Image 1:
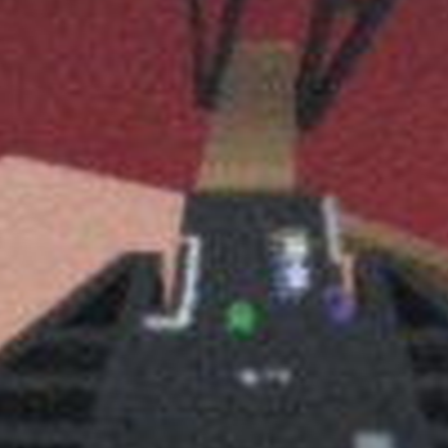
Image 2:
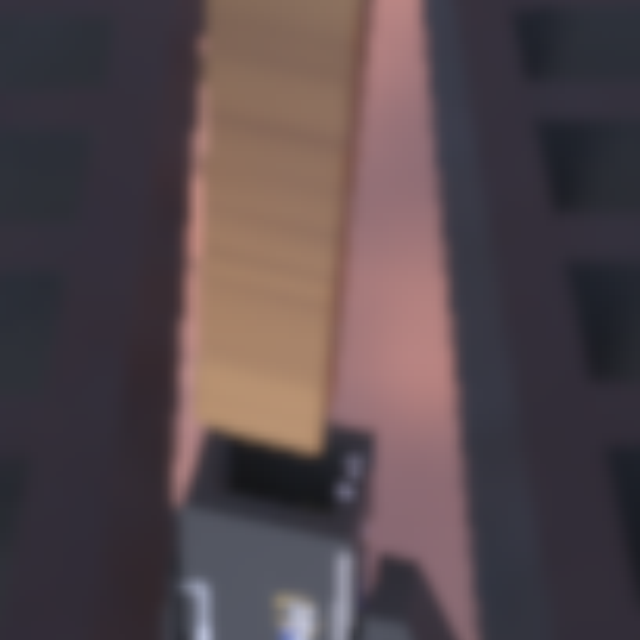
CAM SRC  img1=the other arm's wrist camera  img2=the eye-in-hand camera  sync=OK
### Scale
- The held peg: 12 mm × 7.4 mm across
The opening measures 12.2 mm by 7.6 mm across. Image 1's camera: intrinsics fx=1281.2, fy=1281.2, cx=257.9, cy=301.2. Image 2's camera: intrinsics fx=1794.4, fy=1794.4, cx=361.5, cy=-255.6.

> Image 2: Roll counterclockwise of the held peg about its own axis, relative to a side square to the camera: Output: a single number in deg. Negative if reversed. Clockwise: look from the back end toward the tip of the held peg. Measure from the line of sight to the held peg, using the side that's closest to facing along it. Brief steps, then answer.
Across its tip, its midline runs from [205, 388] to [328, 419]
Square to the camera, that would run from [202, 400] to [330, 407]
So it's rolled about 13° clockwise
Final answer: -13
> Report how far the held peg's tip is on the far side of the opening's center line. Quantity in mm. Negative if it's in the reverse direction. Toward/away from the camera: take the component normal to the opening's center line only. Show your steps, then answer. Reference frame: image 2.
Image 2: tip at [266, 403], opening at [280, 467]
Image 1: tip at [245, 216], opening at [258, 239]
Let g be the gap along the axis, d the offset away from image 2's camera, and s the offset to the right in image 2
s ≈ -1.3 mm
In image 2 it looks 5.6 mm out along the axis: 0.53 g + 0.85 d + 0.01 s = 5.6
In image 1 it looks 2.8 mm out along the axis: 0.39 g - 0.89 d - 0.23 s = 2.8
Solving: g = 8.9 mm, d = 1.1 mm
Final answer: +1.1
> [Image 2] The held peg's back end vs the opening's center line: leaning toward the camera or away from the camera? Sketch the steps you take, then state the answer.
Tip at [266, 403]
30 mm back along its center line: [281, 178]
If it were straight, that would be at [265, 193]
The difference has a component of 14.8 px away from the camera
At about 9.36 px/mm, that's 14.8 / 9.36 = 1.6 mm
Its back end leans asin(1.6 / 30) = 3° that way, so its tip points toward the camera
Final answer: Away
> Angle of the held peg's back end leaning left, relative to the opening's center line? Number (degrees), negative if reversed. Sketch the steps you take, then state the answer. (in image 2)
Tip at [266, 403]
30 mm back along its center line: [281, 178]
If it were straight, that would be at [265, 193]
The difference has a component of 15.3 px right
At about 11.88 px/mm, that's 15.3 / 11.88 = 1.3 mm
Its back end leans asin(1.3 / 30) = 2° that way, so its tip points left
Final answer: -2
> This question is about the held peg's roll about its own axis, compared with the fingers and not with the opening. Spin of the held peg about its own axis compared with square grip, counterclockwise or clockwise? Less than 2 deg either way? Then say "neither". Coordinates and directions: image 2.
Clockwise
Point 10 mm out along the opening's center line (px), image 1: [258, 207]
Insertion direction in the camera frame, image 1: [0.00, 0.43, -0.90]
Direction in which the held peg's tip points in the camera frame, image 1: [-0.03, 0.38, -0.93]
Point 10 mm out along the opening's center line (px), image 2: [280, 406]
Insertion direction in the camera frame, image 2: [-0.03, 0.81, 0.59]
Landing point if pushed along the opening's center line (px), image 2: [266, 457]
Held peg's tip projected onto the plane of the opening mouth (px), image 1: [244, 245]
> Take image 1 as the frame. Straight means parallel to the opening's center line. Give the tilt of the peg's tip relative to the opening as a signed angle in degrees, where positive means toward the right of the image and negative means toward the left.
-2°
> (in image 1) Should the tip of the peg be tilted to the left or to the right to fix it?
The tip should be tilted to the right.
